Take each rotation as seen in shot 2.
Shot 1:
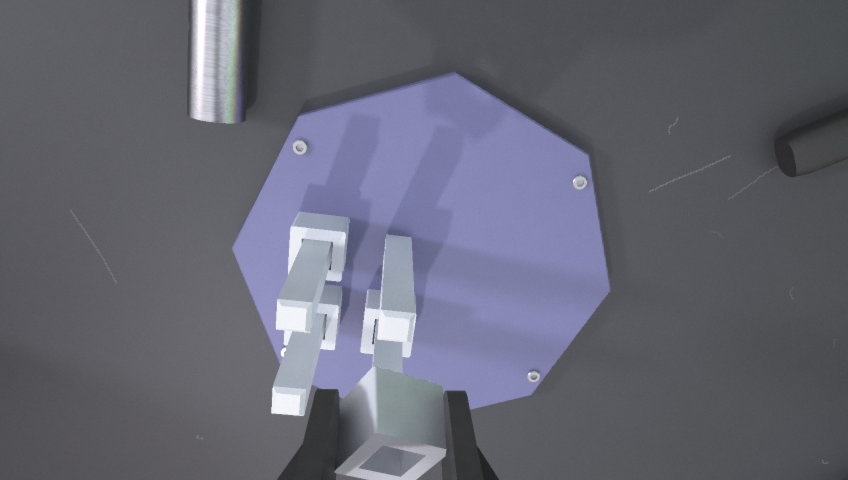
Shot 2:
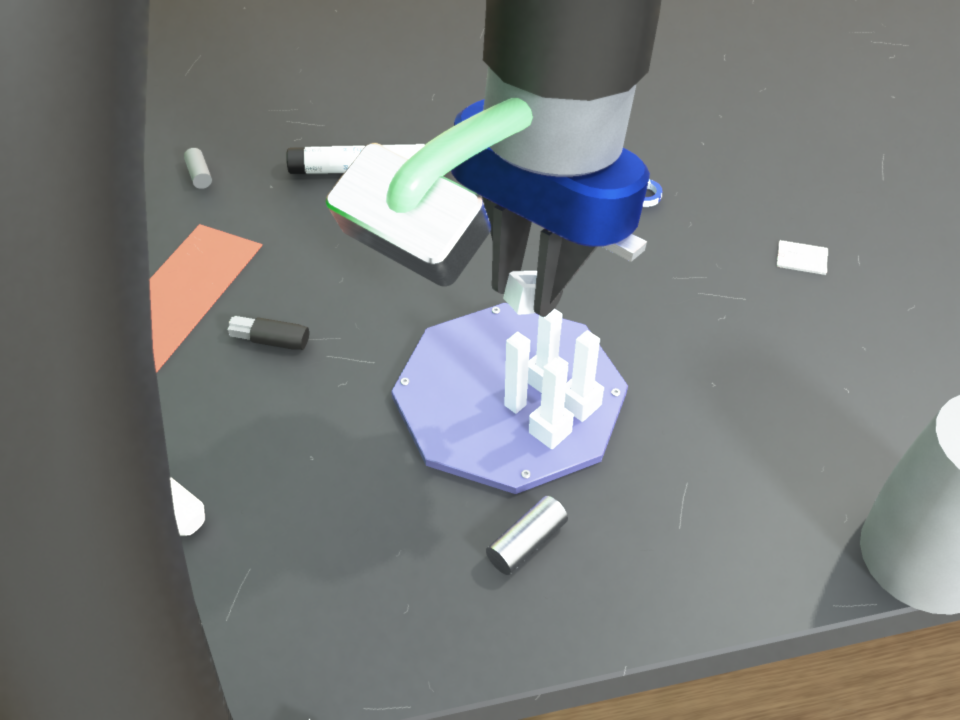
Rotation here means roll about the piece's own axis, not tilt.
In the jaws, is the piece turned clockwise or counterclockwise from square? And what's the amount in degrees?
30° clockwise
